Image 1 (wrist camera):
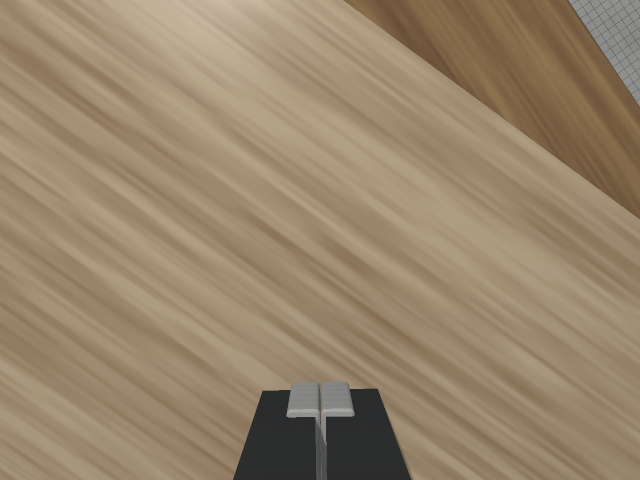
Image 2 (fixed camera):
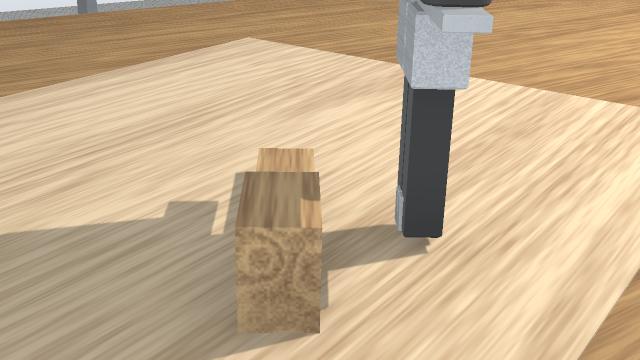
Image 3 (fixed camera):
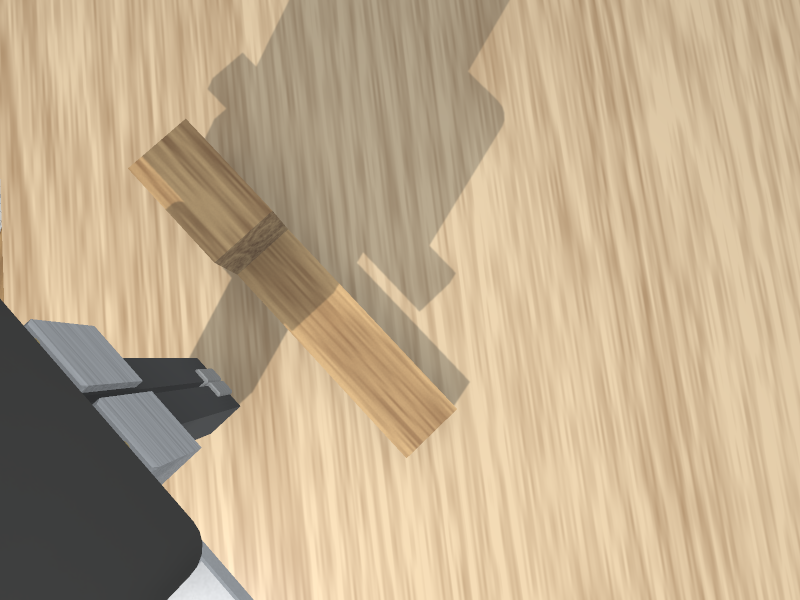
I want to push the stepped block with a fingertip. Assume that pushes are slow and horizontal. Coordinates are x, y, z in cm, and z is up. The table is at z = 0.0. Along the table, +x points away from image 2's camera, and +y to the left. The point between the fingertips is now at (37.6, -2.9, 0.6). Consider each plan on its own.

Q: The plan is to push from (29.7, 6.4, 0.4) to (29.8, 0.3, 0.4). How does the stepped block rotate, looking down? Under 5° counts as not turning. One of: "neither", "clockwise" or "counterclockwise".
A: counterclockwise

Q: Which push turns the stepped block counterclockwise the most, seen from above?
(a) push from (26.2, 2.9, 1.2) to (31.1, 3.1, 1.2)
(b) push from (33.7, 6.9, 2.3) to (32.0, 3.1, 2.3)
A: (b)

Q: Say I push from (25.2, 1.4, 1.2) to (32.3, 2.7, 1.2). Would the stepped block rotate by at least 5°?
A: No

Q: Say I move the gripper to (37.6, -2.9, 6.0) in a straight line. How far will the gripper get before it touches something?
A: All the way

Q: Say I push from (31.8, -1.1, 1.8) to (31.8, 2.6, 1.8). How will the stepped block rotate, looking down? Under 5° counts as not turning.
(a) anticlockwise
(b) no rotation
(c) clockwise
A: c

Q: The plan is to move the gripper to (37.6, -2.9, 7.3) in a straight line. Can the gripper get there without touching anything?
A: Yes.

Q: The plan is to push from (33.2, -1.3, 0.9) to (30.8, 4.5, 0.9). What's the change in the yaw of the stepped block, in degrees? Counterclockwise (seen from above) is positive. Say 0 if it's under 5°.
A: -25

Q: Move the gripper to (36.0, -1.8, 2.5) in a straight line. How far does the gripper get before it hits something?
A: All the way

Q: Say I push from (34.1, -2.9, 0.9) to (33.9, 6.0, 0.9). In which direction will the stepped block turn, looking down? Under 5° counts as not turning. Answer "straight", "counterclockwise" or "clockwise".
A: clockwise

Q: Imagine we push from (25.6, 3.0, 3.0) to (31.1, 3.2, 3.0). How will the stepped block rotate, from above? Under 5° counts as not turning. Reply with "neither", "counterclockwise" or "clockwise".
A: neither

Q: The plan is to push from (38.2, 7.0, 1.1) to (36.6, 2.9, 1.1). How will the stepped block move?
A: It slides, and turns clockwise by about 20° (seen from above).

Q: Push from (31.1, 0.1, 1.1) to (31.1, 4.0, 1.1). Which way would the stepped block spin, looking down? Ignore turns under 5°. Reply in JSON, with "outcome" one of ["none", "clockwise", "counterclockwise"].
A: {"outcome": "clockwise"}

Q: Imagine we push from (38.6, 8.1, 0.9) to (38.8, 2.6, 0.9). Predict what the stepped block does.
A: It slides, and turns clockwise by about 25° (seen from above).
